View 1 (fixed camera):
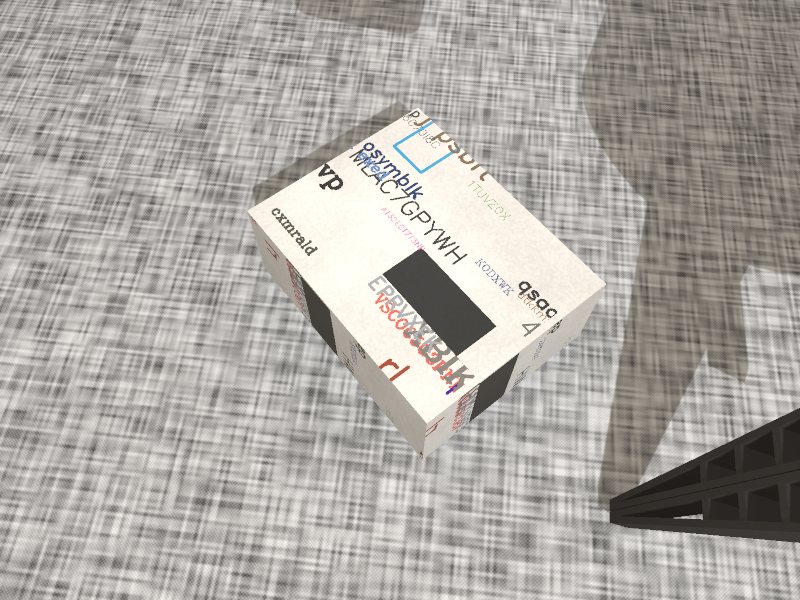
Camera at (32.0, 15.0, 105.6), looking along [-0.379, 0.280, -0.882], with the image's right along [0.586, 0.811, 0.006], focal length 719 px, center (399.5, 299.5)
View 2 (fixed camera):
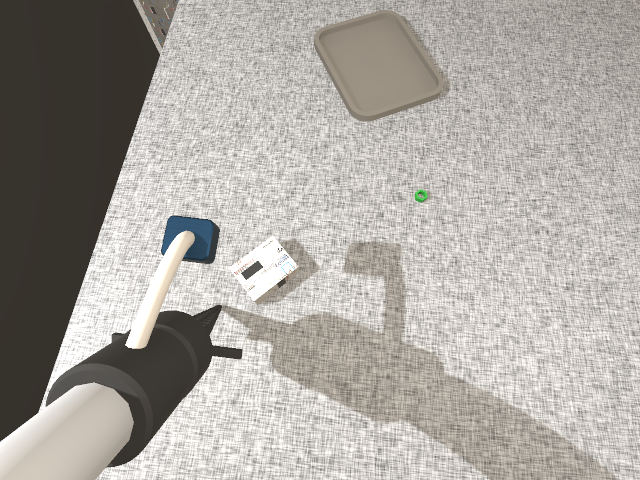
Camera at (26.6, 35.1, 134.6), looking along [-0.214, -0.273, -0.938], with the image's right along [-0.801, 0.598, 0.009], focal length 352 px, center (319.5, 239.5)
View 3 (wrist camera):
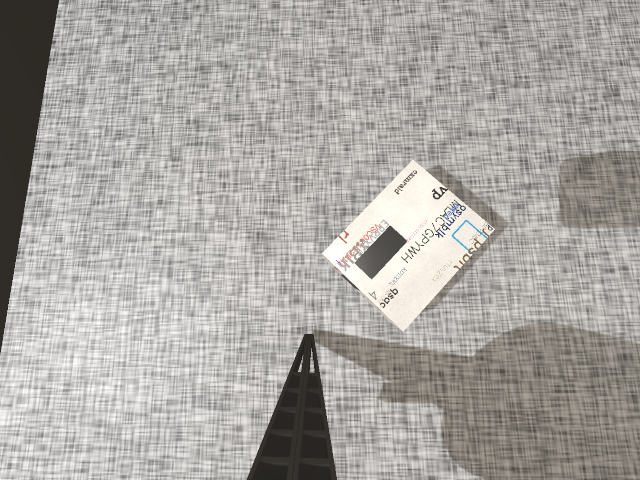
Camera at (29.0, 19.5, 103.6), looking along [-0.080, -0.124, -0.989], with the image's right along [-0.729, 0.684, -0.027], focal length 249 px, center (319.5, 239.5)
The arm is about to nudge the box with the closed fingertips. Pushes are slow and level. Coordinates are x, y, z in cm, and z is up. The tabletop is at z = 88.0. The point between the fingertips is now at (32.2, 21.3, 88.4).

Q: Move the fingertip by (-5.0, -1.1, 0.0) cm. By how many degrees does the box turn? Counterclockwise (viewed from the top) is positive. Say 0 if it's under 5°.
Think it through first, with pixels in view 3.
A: The push goes from (309, 337) to (356, 264).
In view 3, it goes mostly up.
The center of mass is at (400, 244). Projected to the push's height, it's at (395, 246).
The push's line passes left of the center of mass.
Pushing up, left of the center of mass, turns it clockwise.
Answer: -7

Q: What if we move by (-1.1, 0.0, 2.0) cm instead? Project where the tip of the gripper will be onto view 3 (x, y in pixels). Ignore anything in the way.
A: (321, 332)

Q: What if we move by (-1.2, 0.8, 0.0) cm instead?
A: (332, 334)

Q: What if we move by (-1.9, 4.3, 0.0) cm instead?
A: (384, 372)
